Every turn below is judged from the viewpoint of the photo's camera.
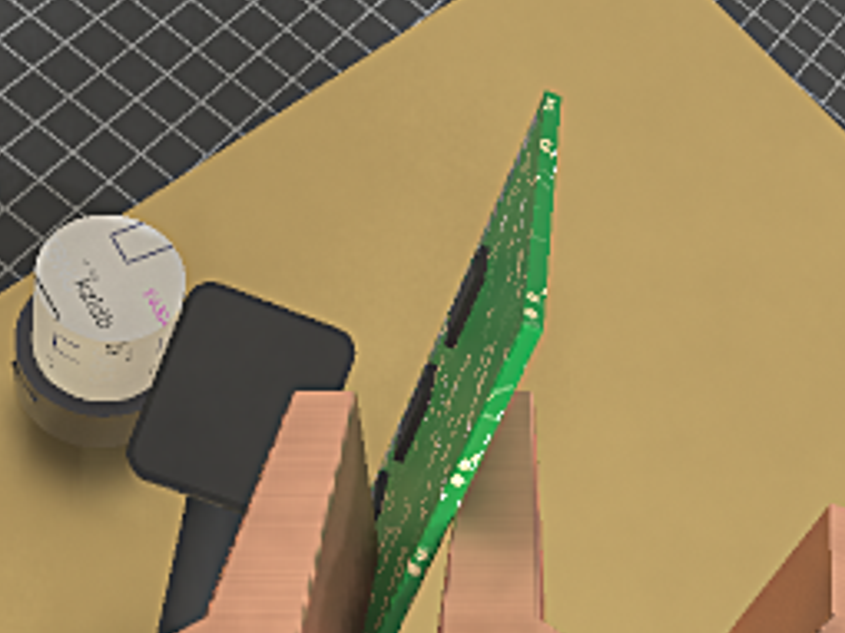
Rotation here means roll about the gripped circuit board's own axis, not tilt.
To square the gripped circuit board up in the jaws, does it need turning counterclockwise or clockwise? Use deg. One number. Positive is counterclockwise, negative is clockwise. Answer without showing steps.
24
